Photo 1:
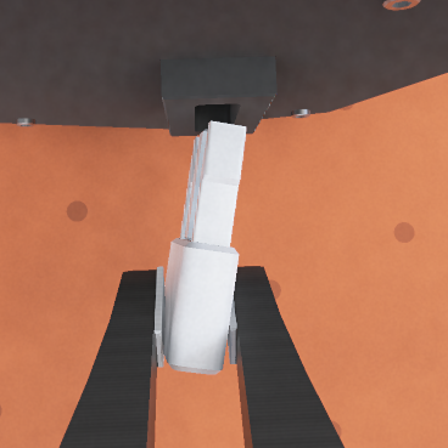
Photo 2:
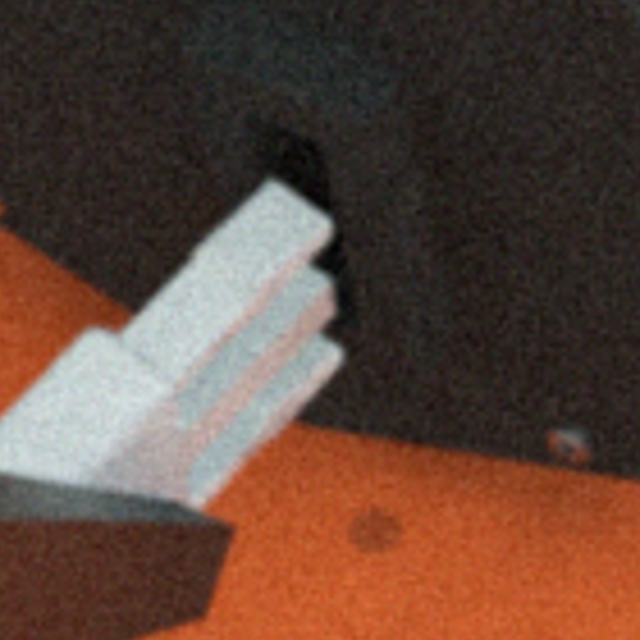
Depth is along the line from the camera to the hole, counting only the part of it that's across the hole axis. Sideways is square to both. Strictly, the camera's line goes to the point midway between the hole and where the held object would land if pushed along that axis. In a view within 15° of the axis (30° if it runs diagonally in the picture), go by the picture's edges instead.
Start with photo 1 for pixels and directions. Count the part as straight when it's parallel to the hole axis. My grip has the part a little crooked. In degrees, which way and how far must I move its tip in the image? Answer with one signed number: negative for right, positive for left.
10.4°

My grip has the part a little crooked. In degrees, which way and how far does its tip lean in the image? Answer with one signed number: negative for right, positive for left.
-10.4°

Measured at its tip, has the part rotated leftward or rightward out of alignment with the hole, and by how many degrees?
Rightward, 10.4°

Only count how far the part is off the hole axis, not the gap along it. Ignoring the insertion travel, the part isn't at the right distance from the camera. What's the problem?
It's too far from the camera.
